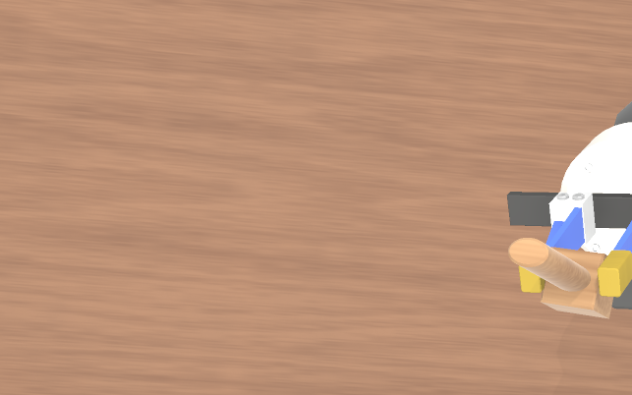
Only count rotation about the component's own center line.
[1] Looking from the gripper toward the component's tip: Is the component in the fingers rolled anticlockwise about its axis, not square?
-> Yes
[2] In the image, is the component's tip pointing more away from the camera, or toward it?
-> Toward
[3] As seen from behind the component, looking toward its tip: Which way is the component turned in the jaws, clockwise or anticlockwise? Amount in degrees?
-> 5.7° anticlockwise
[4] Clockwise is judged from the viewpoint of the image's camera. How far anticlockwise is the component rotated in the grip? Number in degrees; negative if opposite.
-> -5.7
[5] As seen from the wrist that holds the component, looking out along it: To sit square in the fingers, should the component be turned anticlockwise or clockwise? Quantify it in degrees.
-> 5.7° clockwise
